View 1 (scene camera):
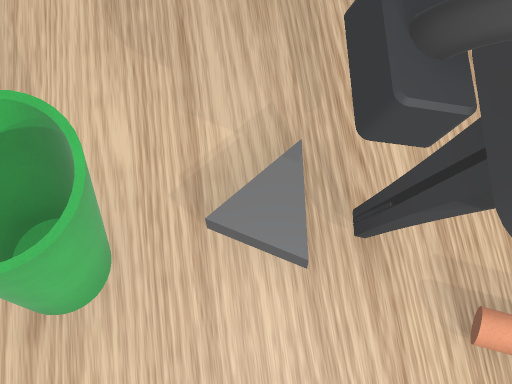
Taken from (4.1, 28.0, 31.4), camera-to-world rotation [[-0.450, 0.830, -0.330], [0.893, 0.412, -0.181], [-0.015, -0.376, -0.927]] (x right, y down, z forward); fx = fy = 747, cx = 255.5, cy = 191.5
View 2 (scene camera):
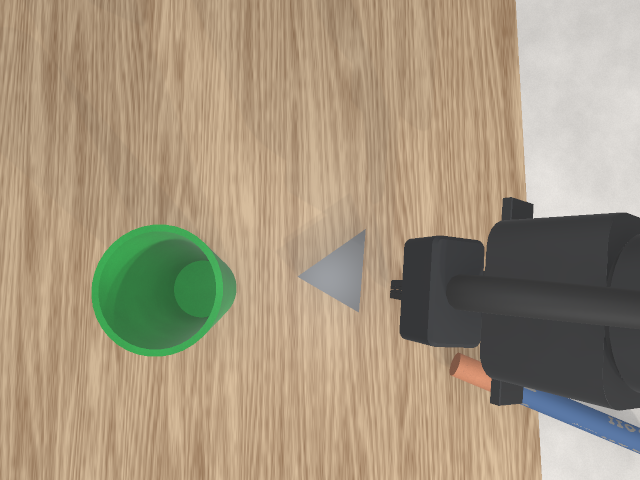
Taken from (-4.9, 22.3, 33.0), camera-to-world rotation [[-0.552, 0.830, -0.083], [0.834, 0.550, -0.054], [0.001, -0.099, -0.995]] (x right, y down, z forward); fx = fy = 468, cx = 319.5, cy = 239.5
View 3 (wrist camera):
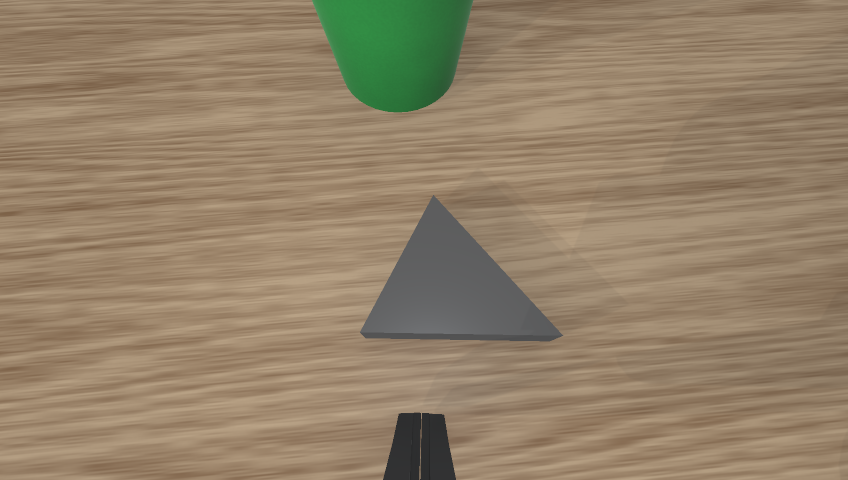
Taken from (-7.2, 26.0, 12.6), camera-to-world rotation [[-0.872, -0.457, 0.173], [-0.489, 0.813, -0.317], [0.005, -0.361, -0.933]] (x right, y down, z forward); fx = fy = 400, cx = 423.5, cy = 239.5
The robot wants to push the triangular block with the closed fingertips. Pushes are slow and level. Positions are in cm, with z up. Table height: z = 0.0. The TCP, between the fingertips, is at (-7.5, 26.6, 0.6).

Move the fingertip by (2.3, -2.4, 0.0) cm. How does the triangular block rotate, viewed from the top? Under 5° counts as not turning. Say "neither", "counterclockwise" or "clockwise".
clockwise
